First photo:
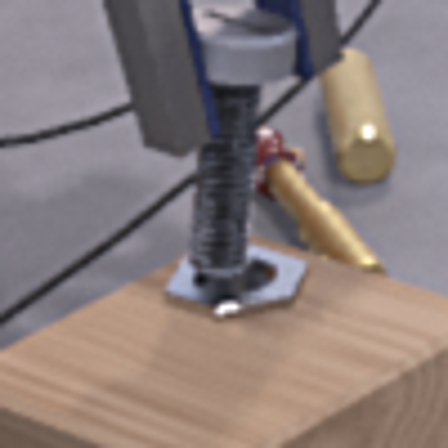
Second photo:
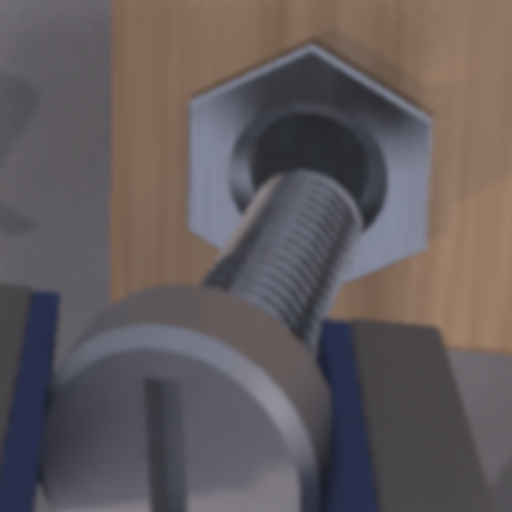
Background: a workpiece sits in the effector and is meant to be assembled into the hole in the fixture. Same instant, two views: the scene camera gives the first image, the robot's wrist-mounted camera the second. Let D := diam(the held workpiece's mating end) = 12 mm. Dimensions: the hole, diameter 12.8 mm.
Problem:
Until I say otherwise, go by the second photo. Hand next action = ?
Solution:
Tilt the workpiece's tail end 10° to the right and 3° away from the viewer, pivoting on its tip. Shift the workpiece 1 mm to the left and 4 mm toward the viewer. Then push it straight in.
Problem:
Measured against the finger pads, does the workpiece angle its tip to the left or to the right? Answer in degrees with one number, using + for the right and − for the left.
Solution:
17
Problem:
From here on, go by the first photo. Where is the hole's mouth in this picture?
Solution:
(235, 275)
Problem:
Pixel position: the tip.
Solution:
(217, 265)
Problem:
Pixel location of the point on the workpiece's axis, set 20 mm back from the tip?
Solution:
(225, 165)
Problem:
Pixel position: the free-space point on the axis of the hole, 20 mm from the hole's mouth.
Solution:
(227, 178)
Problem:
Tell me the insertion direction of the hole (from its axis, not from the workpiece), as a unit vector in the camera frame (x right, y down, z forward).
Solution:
[0.09, 0.79, 0.60]
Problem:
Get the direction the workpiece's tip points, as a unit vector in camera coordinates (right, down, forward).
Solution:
[-0.07, 0.84, 0.55]
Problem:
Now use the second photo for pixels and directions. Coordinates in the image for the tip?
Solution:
(307, 222)
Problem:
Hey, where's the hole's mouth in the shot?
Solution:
(307, 177)
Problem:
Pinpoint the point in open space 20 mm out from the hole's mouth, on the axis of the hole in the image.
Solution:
(293, 277)
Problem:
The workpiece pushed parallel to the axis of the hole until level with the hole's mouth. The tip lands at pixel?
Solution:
(308, 217)
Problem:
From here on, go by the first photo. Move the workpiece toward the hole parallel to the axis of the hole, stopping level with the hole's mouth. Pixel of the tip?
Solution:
(218, 271)
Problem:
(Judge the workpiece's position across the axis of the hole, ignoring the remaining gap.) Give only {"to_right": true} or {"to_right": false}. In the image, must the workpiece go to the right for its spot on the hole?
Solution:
{"to_right": true}
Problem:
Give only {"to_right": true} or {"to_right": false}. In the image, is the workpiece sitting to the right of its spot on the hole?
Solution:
{"to_right": false}
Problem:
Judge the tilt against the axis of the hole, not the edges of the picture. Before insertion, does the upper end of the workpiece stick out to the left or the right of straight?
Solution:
right
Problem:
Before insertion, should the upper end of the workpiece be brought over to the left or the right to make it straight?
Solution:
left
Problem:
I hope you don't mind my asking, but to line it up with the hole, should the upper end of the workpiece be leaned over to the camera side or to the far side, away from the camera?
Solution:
Camera side
